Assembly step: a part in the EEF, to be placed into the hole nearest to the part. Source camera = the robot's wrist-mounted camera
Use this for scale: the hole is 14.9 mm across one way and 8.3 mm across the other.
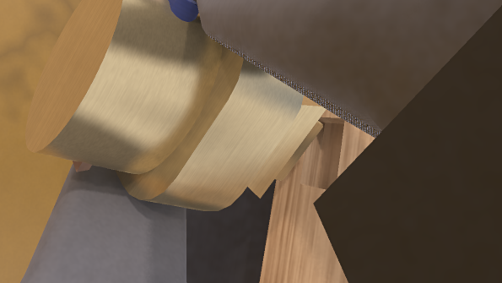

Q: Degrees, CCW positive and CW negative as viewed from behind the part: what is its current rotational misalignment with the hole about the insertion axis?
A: -32°

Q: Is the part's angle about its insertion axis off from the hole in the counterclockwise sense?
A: No.

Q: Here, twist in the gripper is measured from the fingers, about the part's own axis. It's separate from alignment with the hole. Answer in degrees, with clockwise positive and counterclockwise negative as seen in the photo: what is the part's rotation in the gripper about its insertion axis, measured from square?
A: -6°

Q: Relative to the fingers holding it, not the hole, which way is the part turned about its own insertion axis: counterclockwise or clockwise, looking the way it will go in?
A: Counterclockwise

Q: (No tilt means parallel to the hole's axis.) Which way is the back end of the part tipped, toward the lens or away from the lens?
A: Toward the lens

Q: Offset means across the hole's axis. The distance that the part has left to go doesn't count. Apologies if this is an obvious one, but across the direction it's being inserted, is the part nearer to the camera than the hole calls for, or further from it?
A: further

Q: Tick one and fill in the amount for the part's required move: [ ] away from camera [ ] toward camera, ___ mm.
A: Toward camera, 2.9 mm

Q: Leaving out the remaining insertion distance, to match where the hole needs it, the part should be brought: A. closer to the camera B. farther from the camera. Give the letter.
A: A
